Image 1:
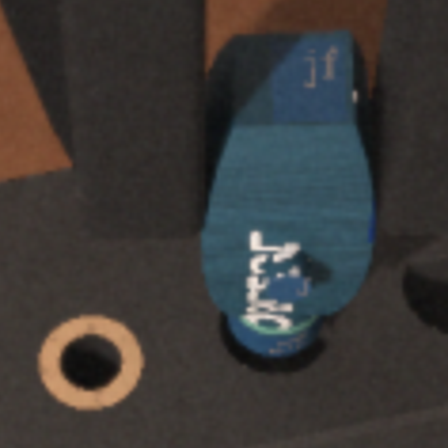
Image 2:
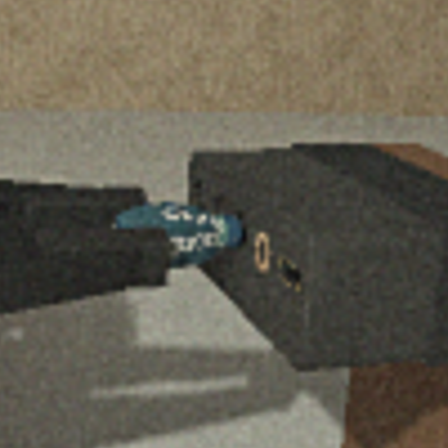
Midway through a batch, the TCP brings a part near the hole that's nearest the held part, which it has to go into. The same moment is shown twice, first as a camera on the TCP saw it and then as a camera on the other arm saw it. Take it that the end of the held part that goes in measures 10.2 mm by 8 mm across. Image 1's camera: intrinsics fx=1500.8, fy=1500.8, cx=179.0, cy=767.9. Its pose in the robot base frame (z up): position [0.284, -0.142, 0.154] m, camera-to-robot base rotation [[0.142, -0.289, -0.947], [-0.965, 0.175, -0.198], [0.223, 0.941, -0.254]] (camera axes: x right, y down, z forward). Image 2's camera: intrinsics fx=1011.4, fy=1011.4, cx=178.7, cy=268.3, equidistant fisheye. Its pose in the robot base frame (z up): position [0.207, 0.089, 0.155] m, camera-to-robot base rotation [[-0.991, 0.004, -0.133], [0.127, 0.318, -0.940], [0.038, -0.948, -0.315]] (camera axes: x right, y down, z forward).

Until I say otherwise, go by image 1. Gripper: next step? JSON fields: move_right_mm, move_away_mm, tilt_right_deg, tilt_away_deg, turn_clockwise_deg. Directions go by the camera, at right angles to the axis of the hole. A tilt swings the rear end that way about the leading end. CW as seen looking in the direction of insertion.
{"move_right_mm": 0.1, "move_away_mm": -0.3, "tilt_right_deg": 1, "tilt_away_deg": 0, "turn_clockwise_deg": -12}
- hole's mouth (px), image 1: (276, 323)
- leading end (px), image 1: (276, 314)
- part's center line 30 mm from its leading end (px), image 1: (290, 121)
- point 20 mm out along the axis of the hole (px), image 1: (286, 204)
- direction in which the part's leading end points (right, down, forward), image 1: [0.02, 0.26, 0.97]
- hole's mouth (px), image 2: (238, 231)
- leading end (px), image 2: (235, 232)
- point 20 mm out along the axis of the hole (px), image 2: (173, 234)
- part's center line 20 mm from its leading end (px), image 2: (169, 235)
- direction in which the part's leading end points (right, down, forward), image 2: [0.96, -0.06, 0.29]
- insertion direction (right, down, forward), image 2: [0.96, -0.05, 0.28]
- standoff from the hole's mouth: 1 mm
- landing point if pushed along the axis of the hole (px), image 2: (238, 232)
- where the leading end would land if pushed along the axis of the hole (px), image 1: (275, 320)
